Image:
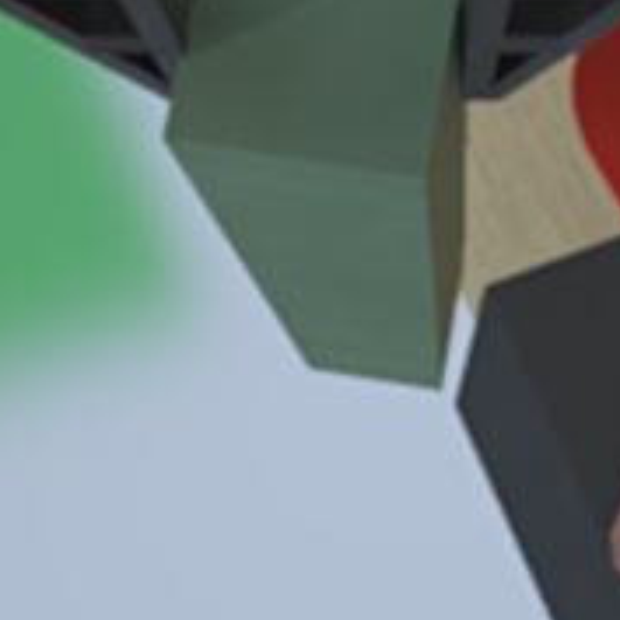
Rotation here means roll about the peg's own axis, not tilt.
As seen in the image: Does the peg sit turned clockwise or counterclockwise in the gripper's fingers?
Clockwise

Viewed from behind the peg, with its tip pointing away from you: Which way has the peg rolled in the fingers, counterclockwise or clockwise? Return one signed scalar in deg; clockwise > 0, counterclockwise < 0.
10

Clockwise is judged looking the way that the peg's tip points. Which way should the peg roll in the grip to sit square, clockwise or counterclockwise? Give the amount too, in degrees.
Counterclockwise, 10°

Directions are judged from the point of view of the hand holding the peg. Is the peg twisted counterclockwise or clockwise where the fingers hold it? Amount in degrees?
Clockwise, 10°
